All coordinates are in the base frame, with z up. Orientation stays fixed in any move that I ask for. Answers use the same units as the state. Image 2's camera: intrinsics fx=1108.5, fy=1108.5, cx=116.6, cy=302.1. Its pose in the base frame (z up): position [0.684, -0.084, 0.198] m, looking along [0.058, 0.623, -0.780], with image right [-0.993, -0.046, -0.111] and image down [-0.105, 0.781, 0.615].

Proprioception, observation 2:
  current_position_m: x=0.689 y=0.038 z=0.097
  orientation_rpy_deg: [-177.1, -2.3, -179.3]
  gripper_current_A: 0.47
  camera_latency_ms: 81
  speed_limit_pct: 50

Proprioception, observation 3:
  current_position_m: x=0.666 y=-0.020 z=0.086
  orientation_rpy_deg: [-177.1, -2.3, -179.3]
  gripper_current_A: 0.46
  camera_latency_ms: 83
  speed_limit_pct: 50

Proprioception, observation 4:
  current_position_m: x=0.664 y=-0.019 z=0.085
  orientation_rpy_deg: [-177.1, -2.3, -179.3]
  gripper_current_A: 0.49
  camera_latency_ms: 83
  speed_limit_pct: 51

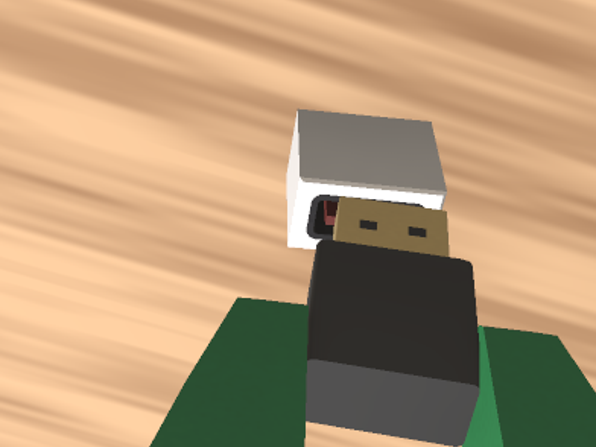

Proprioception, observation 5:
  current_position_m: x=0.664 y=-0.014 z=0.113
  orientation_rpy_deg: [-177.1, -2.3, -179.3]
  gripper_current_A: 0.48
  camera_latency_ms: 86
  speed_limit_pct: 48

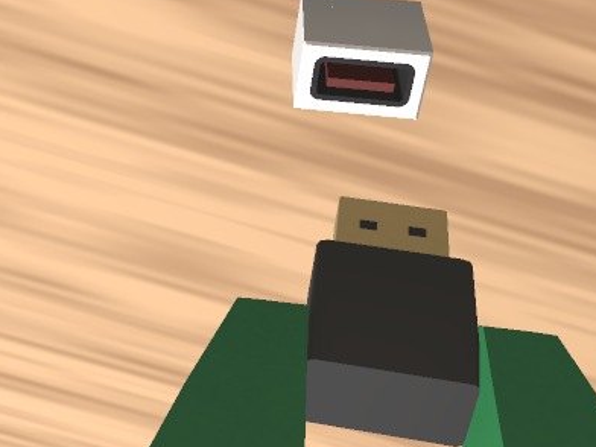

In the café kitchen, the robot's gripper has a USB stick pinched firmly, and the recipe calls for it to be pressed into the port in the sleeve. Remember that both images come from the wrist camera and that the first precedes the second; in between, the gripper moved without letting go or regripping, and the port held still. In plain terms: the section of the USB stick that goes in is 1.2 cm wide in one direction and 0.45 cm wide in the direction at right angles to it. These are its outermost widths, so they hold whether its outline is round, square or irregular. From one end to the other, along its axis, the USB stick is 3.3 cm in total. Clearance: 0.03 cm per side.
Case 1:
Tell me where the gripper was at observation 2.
x=0.689 y=0.038 z=0.097

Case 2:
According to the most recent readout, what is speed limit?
48%

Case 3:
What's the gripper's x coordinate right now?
0.664

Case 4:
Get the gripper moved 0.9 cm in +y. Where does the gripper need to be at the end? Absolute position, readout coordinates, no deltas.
x=0.664 y=-0.005 z=0.113
